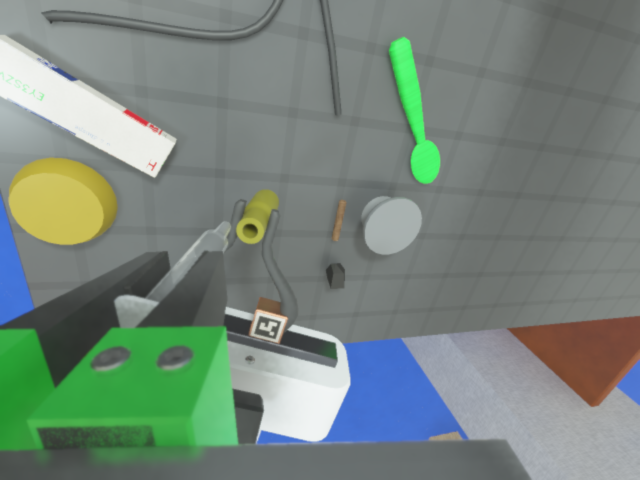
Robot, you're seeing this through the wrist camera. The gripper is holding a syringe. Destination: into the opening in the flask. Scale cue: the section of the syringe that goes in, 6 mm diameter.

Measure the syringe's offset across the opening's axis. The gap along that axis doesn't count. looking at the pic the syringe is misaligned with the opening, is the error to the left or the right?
to the left
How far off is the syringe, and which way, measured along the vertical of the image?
2.9 mm toward the top
